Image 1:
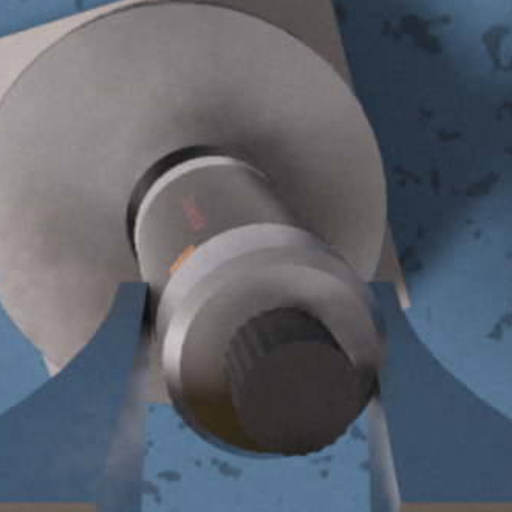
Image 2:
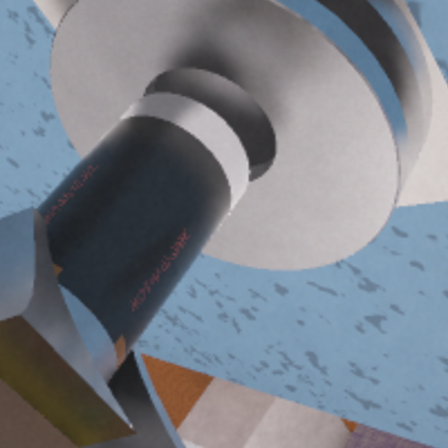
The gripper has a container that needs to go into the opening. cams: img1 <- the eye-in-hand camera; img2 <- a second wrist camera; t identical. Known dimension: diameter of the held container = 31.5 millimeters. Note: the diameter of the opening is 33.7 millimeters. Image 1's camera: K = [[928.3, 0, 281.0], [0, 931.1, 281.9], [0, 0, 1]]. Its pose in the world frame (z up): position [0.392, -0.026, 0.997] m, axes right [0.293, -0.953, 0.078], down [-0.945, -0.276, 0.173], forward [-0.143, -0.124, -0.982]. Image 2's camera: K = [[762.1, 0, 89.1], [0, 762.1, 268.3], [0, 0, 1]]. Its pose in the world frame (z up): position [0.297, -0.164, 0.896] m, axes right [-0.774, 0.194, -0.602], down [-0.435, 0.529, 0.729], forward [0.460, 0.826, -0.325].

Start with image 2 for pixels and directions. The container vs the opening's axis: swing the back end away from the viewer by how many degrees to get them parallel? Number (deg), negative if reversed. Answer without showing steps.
3

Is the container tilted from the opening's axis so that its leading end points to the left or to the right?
Right

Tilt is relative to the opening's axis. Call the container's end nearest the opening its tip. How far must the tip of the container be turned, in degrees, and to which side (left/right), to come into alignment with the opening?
4 degrees, left

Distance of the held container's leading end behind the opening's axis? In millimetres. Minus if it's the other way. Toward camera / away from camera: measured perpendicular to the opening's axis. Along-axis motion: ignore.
-0.4
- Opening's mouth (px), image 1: (205, 223)
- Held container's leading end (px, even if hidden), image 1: (212, 231)
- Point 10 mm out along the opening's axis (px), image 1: (208, 236)
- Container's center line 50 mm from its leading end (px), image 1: (255, 314)
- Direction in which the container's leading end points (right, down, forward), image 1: [-0.20, -0.31, 0.93]
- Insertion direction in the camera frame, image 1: [-0.12, -0.32, 0.94]
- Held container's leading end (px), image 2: (188, 148)
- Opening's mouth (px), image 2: (206, 129)
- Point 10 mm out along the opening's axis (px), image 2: (187, 158)
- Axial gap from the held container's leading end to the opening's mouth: 7.8 mm
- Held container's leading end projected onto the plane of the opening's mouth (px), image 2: (203, 126)
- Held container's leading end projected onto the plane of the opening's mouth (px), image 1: (210, 221)

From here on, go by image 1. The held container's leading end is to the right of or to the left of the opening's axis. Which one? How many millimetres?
Right, 1.0 mm

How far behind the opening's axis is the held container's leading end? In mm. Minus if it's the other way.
-0.3

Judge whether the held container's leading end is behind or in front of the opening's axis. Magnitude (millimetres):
In front, 0.3 mm
